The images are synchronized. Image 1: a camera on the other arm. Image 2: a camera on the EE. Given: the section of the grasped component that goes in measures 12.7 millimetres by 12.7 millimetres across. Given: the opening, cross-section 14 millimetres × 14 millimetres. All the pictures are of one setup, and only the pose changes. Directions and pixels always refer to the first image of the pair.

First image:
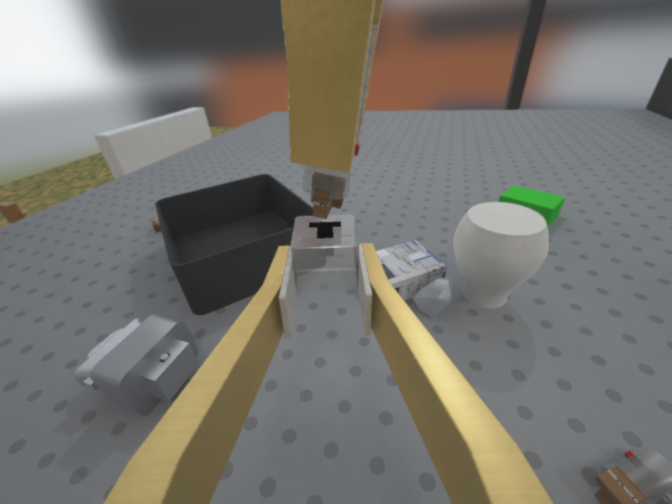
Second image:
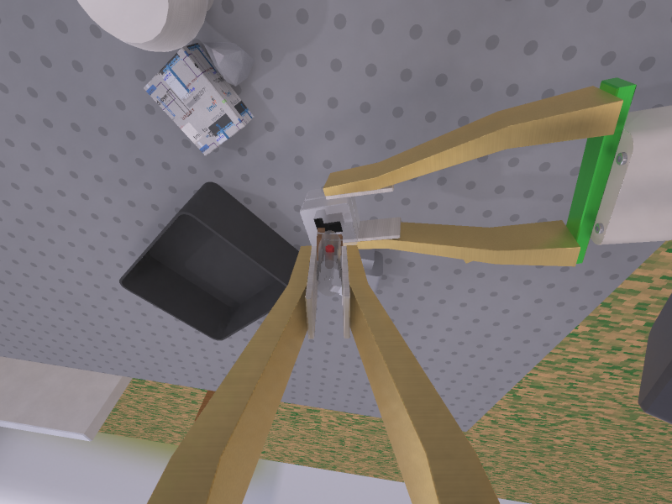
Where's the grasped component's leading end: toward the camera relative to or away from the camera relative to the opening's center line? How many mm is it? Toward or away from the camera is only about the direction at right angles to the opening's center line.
Toward, 1.9 mm
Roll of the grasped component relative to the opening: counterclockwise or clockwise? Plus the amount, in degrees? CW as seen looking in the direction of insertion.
Clockwise, 15.0 deg
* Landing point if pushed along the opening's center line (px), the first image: (325, 232)
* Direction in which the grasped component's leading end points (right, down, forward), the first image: [-0.09, 0.72, 0.68]

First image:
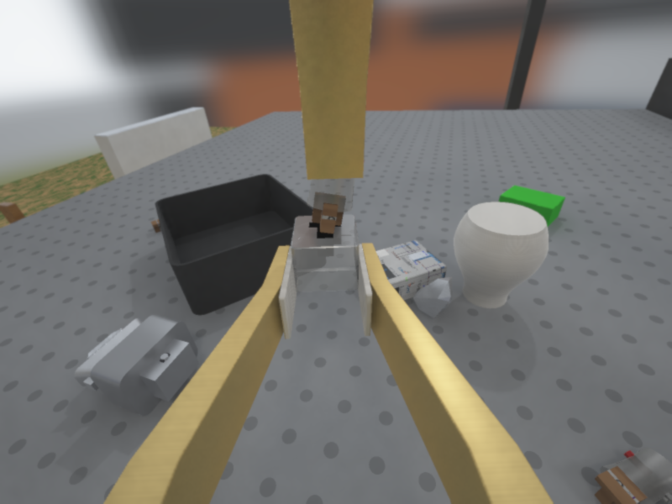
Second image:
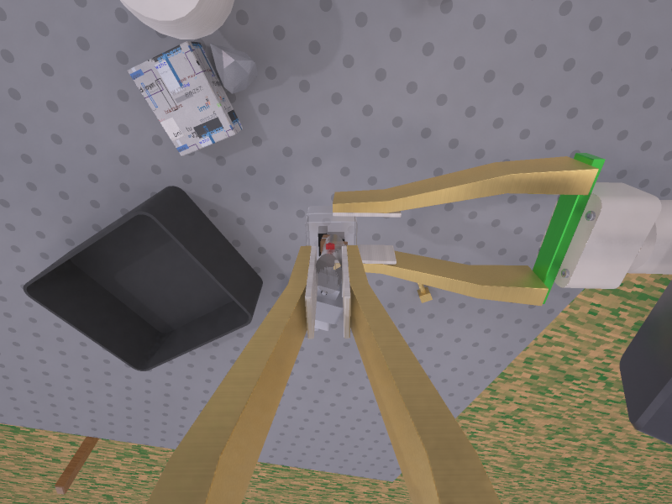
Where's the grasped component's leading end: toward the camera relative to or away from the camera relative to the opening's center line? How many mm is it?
Toward, 2.2 mm
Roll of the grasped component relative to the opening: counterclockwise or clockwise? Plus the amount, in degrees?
0.0 deg
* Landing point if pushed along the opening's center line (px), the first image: (326, 232)
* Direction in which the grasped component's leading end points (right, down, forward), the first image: [-0.15, 0.87, 0.47]
